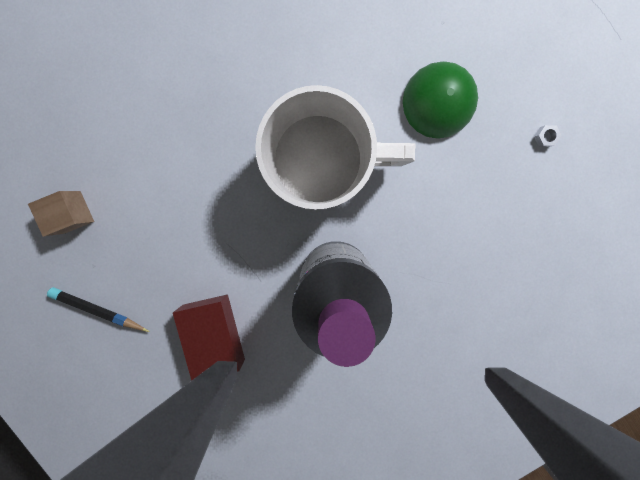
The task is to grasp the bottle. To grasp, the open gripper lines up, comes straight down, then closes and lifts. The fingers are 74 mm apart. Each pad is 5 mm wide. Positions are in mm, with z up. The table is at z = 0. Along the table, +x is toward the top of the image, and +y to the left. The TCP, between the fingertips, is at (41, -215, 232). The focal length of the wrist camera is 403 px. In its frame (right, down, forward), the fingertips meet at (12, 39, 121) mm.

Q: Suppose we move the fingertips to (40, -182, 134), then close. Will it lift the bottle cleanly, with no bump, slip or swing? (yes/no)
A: no

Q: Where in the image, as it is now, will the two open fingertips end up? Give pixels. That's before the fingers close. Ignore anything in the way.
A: (215, 294) and (352, 297)
